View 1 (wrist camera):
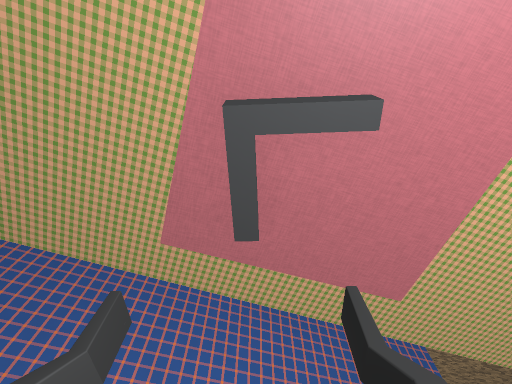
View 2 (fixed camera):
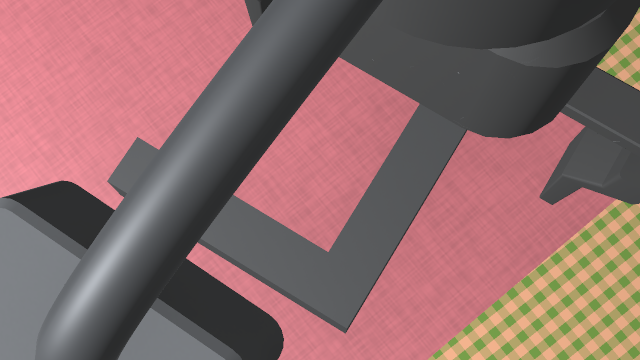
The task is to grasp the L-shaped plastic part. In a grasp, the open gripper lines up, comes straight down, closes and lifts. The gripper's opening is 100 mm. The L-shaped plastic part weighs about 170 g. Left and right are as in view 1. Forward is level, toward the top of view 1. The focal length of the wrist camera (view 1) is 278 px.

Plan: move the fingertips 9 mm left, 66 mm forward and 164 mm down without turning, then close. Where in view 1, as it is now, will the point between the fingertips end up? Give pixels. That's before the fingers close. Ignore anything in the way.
(235, 99)

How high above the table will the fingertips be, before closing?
15 mm

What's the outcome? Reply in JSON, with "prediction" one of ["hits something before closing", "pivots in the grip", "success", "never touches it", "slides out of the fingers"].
{"prediction": "hits something before closing"}

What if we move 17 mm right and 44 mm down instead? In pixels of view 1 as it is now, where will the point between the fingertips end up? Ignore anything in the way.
(268, 245)

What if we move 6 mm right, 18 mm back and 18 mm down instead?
(249, 301)

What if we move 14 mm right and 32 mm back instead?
(263, 348)
